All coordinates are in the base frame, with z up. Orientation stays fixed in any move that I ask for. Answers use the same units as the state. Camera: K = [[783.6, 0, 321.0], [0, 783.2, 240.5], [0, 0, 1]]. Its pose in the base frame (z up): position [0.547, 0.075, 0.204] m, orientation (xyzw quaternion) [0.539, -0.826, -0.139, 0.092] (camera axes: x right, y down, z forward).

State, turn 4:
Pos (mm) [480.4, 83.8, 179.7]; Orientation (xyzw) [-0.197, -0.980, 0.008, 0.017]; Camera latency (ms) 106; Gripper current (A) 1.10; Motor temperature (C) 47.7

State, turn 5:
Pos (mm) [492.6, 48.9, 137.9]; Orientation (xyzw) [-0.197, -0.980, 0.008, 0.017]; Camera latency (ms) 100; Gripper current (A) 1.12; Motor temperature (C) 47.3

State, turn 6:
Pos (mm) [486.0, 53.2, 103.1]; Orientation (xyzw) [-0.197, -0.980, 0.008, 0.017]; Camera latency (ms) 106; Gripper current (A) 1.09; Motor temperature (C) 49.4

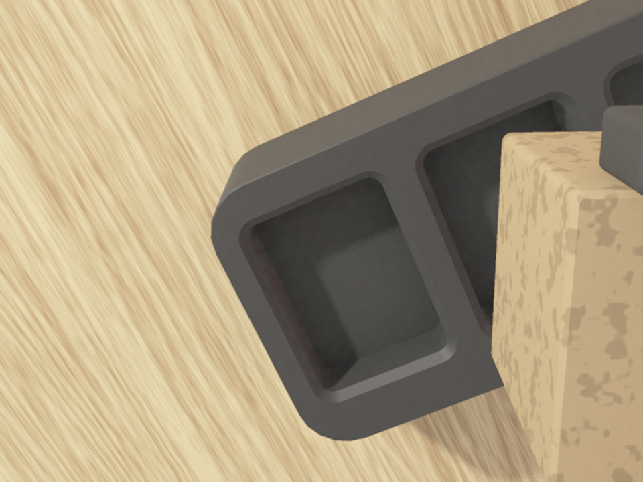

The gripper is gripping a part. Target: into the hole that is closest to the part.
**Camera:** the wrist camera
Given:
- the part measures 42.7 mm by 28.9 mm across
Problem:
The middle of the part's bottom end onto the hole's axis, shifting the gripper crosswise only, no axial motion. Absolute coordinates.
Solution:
[480.9, 55.7, 103.1]

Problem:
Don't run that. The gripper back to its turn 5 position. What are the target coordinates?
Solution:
[492.6, 48.9, 137.9]

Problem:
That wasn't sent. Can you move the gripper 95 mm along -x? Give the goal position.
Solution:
[391.0, 53.2, 103.1]

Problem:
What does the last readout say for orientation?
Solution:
[-0.197, -0.980, 0.008, 0.017]
